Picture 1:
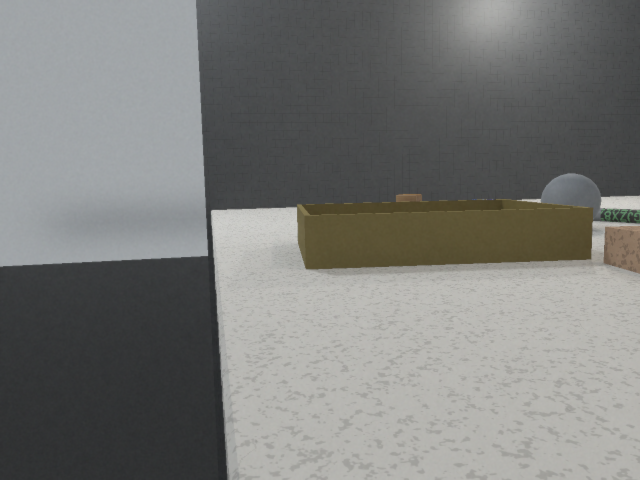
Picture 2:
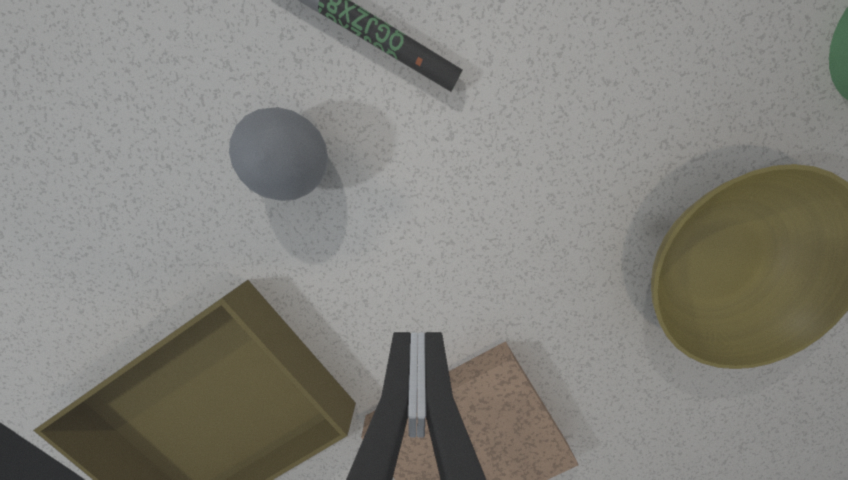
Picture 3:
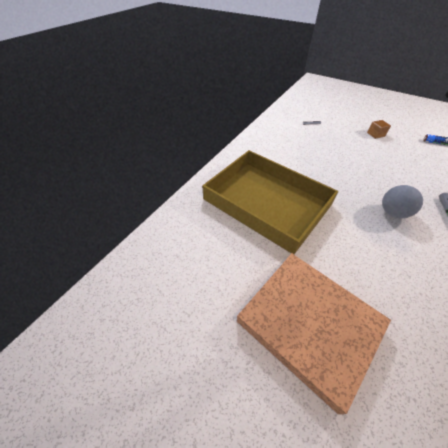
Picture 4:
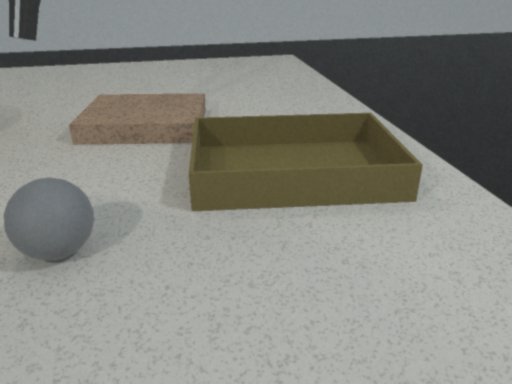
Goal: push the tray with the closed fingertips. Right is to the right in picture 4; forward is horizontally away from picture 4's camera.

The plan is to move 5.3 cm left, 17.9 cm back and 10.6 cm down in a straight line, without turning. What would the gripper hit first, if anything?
Nothing
